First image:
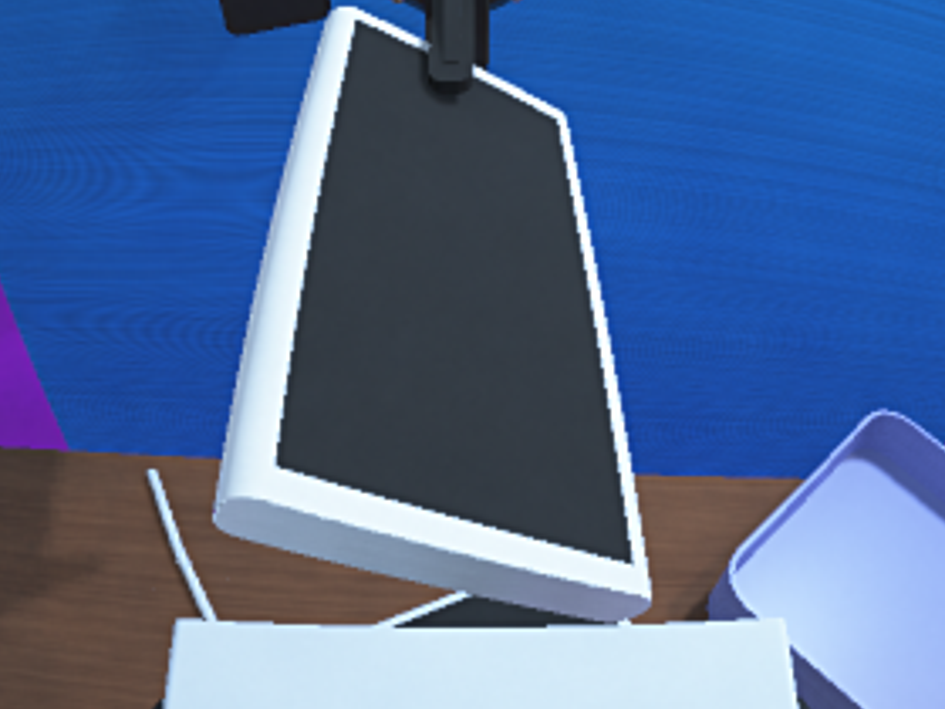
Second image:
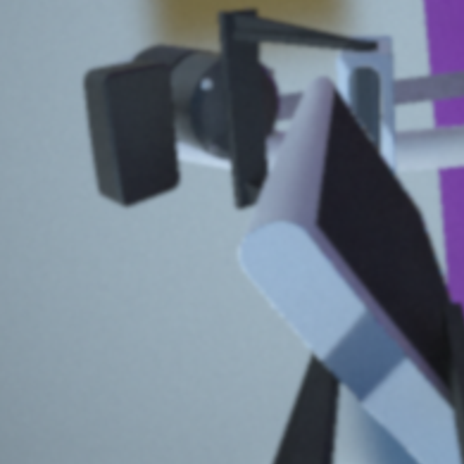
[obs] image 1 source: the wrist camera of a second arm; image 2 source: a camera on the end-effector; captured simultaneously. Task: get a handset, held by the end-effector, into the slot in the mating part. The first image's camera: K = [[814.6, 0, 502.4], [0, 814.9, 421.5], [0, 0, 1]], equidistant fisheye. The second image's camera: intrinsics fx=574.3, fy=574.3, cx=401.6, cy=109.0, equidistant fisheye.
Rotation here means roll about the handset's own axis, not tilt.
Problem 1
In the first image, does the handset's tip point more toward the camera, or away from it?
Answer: toward
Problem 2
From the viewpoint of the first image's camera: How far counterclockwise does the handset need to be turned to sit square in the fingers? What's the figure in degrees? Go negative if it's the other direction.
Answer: 32
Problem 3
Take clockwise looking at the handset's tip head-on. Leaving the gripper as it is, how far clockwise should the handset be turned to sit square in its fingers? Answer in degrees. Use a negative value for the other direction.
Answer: -32
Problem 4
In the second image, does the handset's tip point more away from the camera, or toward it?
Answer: away
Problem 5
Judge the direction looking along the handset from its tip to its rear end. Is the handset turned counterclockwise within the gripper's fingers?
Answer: no
